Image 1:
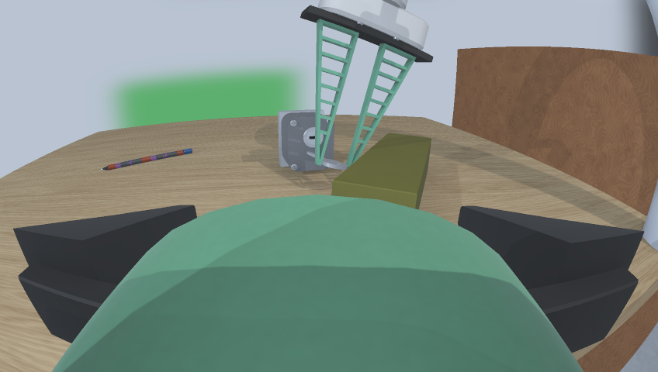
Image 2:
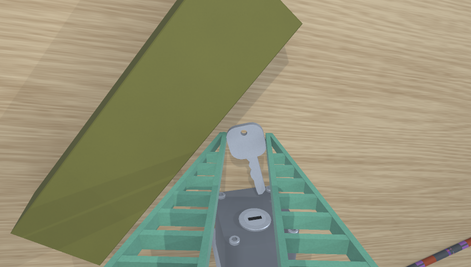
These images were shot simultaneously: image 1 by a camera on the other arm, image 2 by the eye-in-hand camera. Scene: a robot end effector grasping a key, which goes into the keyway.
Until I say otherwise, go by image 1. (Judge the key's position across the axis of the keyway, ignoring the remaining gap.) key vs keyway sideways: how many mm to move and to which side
7 mm, right

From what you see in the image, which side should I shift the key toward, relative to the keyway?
The right

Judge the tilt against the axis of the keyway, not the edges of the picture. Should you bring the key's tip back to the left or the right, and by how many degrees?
The right, 14°

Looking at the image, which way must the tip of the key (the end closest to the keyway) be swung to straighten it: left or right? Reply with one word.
right

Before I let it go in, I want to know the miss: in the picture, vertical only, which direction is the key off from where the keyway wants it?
Down

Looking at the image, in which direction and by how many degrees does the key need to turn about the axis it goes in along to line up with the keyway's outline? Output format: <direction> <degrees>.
counterclockwise 15

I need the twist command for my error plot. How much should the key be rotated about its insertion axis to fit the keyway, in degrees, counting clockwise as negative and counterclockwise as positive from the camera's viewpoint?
15°

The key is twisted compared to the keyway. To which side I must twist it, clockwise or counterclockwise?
Counterclockwise
